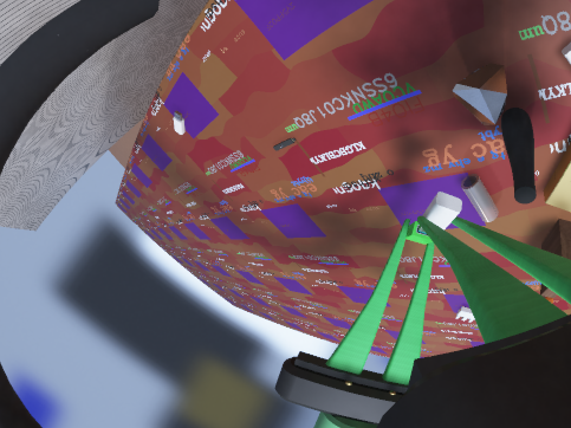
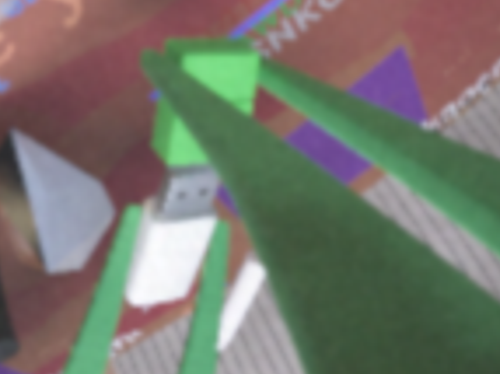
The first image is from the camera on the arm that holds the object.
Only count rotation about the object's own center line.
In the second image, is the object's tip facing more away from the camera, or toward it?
toward
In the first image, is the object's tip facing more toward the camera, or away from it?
away
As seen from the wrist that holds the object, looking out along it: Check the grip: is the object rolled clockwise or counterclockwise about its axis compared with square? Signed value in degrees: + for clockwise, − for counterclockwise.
24
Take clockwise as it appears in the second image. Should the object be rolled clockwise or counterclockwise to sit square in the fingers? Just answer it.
clockwise
